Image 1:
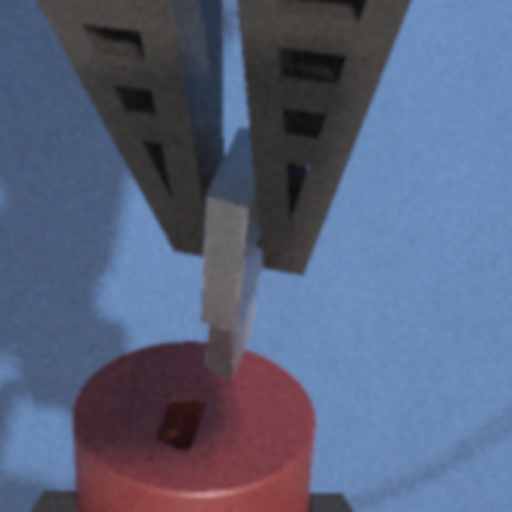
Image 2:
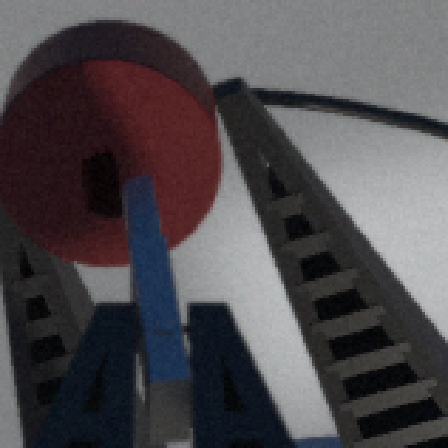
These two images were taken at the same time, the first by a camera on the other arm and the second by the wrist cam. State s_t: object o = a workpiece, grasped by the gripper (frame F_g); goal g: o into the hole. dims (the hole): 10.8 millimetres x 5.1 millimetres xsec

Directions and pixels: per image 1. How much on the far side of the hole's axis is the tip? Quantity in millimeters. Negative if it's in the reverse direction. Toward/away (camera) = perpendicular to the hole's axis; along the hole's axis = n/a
+2

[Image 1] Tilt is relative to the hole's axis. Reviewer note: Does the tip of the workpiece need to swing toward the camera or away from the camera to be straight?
The tip needs to swing 19° toward the camera.

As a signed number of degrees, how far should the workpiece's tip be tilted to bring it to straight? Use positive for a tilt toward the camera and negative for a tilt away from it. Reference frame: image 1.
+19°

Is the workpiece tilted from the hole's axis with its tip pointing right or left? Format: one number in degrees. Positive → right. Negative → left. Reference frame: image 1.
-1

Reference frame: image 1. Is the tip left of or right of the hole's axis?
right

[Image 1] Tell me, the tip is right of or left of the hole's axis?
right
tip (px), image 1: (228, 350)
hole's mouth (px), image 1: (180, 421)
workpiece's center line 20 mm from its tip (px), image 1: (236, 249)
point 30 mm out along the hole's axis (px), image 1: (182, 226)
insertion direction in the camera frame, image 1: [0.01, 0.87, 0.50]
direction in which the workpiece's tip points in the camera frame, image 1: [0.01, 0.66, 0.75]
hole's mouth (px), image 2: (101, 185)
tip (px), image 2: (137, 199)
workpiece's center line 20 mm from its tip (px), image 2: (155, 316)
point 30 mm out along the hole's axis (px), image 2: (92, 299)
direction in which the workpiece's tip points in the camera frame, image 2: [-0.10, -0.57, 0.82]
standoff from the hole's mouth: 11 mm
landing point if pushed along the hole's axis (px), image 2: (138, 163)
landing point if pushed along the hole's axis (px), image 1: (226, 415)

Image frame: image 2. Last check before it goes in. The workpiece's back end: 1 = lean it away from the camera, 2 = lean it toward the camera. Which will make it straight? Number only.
2
